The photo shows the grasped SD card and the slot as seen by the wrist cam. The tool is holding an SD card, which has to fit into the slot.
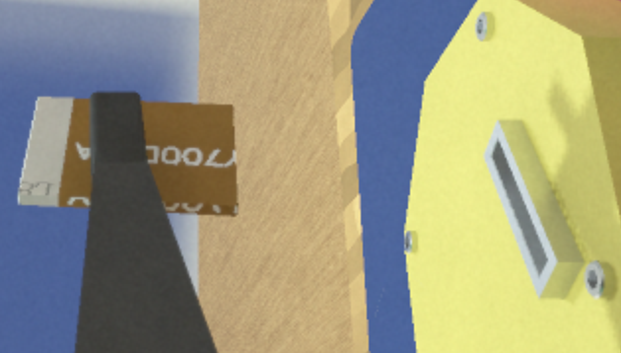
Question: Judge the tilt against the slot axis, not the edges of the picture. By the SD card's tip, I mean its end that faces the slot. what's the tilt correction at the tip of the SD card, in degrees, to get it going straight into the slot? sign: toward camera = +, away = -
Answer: -3°

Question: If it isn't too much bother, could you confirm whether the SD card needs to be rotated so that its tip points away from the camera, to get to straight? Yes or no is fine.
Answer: Yes

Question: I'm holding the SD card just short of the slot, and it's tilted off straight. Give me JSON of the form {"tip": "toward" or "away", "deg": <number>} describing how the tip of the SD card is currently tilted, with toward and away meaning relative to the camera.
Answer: {"tip": "toward", "deg": 3}

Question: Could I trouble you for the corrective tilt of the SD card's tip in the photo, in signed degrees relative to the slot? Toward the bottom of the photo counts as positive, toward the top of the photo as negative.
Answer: -2°

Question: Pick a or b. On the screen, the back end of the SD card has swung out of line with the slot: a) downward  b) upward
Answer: b

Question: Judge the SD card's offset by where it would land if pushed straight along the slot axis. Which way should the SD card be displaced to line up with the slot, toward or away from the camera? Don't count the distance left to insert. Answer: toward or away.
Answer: away

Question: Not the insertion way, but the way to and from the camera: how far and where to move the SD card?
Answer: 6.8 mm farther from the camera

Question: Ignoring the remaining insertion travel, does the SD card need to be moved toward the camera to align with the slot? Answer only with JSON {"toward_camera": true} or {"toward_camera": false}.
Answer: {"toward_camera": false}

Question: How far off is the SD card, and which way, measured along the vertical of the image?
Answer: 6.2 mm toward the top
